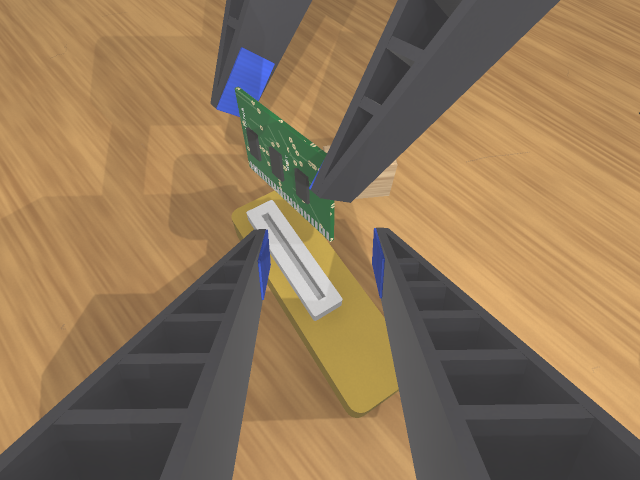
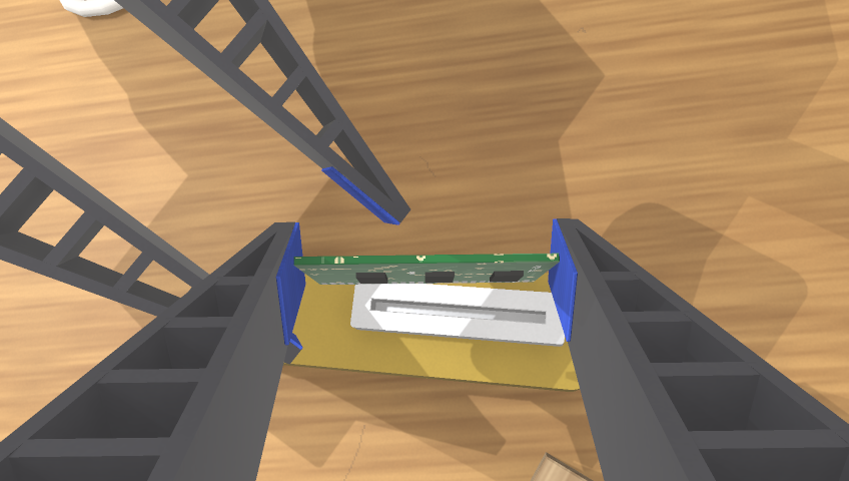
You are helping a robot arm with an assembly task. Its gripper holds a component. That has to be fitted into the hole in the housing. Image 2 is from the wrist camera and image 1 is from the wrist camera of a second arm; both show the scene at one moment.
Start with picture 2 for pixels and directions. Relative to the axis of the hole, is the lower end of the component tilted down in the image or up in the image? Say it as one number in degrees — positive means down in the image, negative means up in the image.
-4.4
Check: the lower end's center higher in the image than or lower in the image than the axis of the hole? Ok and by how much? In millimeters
Higher, 0.7 mm
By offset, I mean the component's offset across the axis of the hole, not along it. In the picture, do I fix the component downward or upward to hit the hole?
Fix it downward in the picture.
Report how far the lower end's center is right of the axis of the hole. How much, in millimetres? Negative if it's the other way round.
-2.0
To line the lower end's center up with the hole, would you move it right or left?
Right
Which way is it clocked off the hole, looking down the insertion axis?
Counterclockwise
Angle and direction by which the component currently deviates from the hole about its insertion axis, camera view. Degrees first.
6.1° counterclockwise
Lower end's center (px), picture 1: (288, 200)
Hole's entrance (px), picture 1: (291, 253)
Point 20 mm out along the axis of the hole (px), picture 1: (289, 229)
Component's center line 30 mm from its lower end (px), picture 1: (280, 128)
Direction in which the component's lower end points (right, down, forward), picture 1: [0.02, 0.65, 0.76]
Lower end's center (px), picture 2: (426, 280)
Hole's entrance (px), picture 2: (456, 310)
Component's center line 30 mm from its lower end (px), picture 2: (426, 261)
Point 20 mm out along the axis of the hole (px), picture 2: (447, 299)
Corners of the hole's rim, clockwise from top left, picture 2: (371, 298), (545, 311), (545, 323), (370, 309)
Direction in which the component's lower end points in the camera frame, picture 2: [0.00, 0.17, 0.98]
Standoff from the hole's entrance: 42.8 mm
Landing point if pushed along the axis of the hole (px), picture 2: (449, 308)
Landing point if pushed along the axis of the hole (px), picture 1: (293, 257)
